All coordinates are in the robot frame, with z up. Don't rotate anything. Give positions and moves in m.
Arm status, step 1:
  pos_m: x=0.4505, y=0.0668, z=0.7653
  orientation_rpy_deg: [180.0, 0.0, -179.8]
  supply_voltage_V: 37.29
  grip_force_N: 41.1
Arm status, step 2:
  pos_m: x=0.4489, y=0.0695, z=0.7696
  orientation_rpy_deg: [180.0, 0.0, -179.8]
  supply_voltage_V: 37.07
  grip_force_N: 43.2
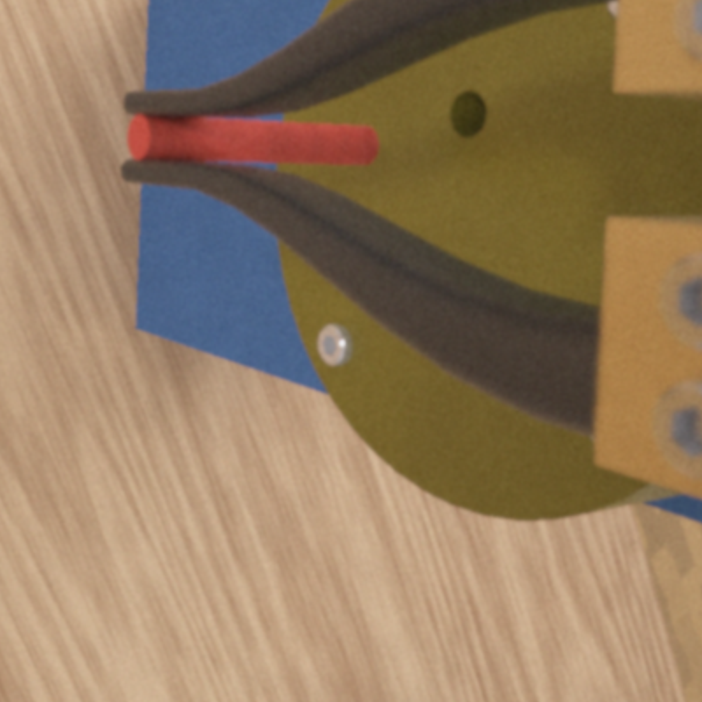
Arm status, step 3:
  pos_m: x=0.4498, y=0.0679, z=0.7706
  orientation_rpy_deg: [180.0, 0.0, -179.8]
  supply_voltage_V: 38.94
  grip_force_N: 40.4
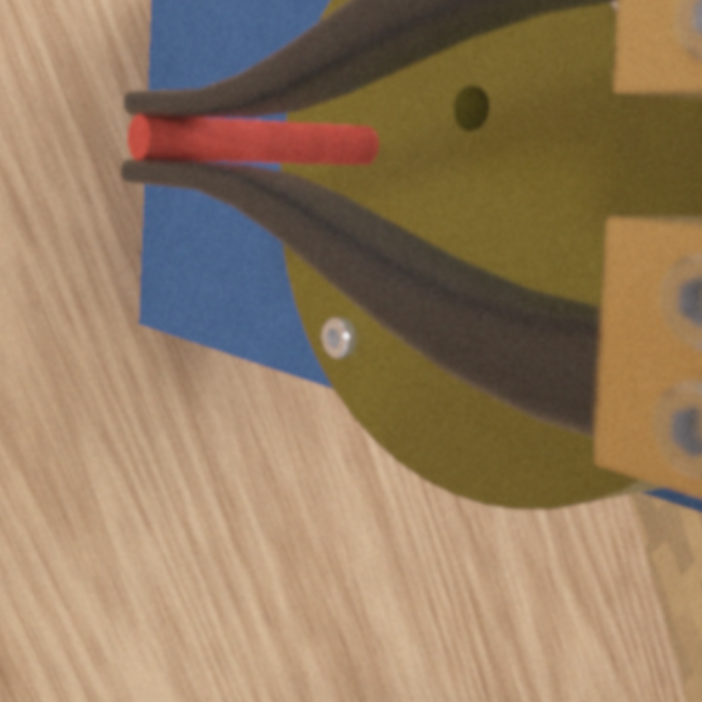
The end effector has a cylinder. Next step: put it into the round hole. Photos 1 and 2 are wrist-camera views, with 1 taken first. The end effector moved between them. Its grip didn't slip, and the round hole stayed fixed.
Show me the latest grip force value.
40.4 N
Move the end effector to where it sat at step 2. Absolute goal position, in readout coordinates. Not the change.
x=0.4489, y=0.0695, z=0.7696
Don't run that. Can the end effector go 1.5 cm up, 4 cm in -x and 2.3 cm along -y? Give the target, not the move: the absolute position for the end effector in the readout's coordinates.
x=0.4098, y=0.0449, z=0.7856
